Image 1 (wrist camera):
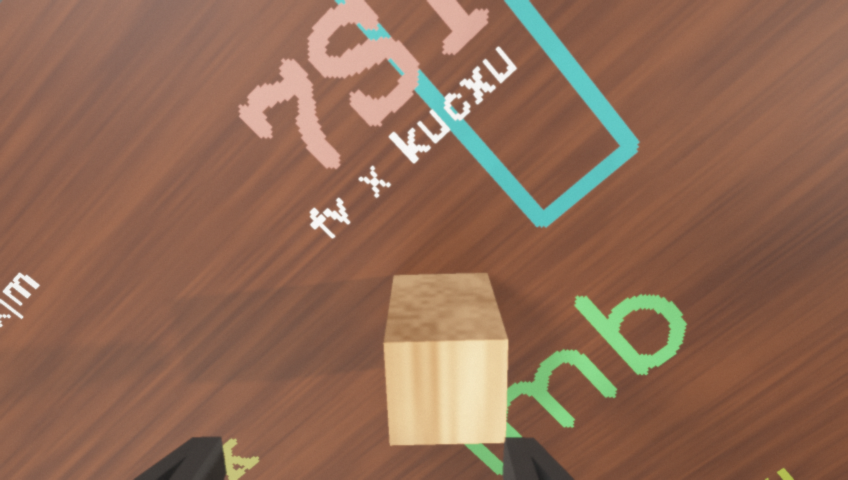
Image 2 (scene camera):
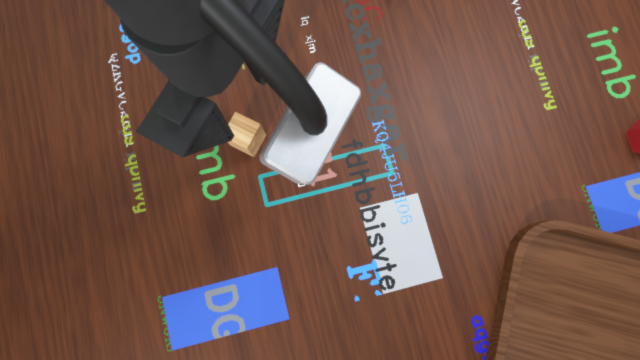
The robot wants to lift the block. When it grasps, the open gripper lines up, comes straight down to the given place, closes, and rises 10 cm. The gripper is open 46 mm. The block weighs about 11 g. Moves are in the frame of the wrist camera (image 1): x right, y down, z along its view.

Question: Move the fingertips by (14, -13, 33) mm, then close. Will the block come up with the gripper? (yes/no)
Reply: yes

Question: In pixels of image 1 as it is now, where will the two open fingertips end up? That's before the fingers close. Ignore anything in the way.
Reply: (343, 335) and (543, 335)

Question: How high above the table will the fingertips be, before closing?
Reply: 14 mm

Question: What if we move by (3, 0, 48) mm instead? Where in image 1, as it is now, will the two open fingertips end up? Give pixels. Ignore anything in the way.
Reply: (308, 377) and (486, 377)

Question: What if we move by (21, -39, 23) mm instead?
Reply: (365, 223) and (585, 223)
